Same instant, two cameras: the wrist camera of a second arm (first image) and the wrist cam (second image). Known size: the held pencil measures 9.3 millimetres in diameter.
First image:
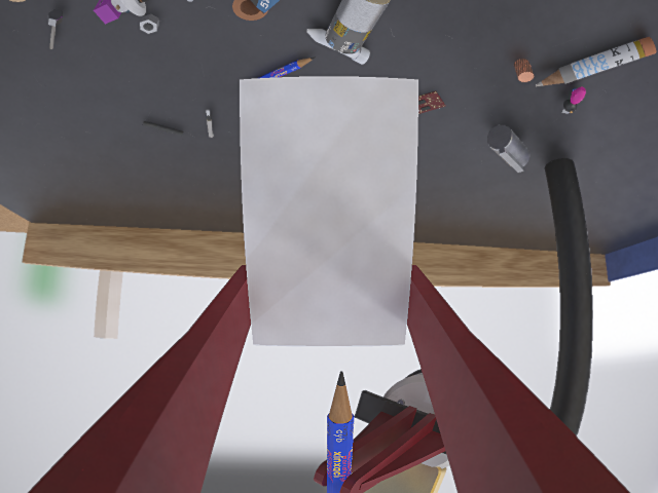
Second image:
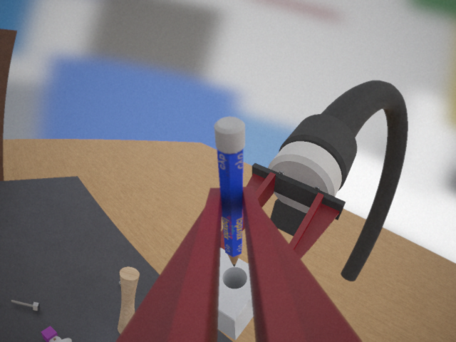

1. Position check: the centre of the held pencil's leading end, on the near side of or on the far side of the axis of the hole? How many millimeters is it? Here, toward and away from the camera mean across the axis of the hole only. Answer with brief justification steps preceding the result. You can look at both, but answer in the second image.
The second image: leading end at [234, 266], hole at [234, 277]
The first image: leading end at [341, 371], hole at [342, 324]
Let g be the gap along the axis, d the offset away from the second image's camera, and s the offset to the right in the second image
s ≈ -0.2 mm
In the second image it looks 6.7 mm out along the axis: 0.41 g + 0.91 d = 6.7
In the first image it looks 15.1 mm out along the axis: 0.88 g + 0.39 d + 0.26 s = 15.1
Solving: g = 17.4 mm, d = -0.5 mm
=> near side, 0.5 mm
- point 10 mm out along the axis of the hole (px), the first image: [341, 353]
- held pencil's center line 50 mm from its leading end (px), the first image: [339, 471]
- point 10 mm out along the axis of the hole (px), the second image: [234, 270]
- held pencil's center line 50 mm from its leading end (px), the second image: [232, 210]
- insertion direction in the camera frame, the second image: [0.03, 0.74, 0.67]
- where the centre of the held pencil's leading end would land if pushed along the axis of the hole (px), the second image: [234, 278]
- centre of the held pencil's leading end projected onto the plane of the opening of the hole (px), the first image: [342, 323]
